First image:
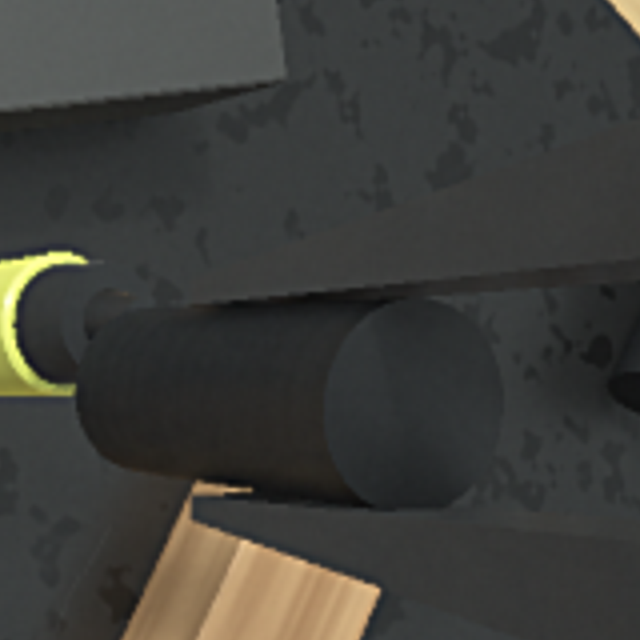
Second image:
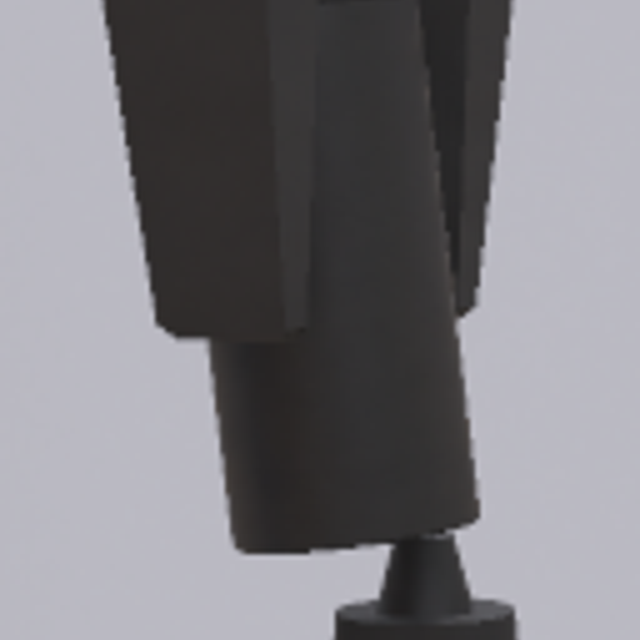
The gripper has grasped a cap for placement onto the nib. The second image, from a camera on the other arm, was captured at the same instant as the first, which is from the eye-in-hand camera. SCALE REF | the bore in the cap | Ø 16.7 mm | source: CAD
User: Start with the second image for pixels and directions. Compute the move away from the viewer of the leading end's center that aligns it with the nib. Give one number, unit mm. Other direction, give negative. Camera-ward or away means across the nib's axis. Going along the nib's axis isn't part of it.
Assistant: 6.6
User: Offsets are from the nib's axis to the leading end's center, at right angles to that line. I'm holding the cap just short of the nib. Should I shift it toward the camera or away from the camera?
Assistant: I should shift it away from the camera.
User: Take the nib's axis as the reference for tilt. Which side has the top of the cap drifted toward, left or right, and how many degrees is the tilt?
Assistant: Left, 6°
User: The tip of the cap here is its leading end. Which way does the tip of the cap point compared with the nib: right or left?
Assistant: Right
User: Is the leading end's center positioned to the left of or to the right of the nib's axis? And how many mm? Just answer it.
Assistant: Left, 5.1 mm
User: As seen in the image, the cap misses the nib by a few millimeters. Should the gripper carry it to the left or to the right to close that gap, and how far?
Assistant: To the right, 5.1 mm
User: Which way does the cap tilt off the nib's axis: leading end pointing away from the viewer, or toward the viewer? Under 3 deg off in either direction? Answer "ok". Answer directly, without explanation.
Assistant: ok
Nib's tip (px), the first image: (142, 318)
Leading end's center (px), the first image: (146, 390)
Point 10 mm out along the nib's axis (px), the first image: (204, 312)
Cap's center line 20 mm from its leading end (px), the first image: (264, 397)
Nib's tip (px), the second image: (424, 535)
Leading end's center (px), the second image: (356, 534)
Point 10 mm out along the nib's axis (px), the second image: (421, 406)
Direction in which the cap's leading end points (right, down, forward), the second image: [0.12, 0.99, 0.04]
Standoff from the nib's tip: 1.1 mm
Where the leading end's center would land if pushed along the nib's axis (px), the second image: (357, 549)
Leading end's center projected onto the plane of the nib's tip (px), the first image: (140, 390)
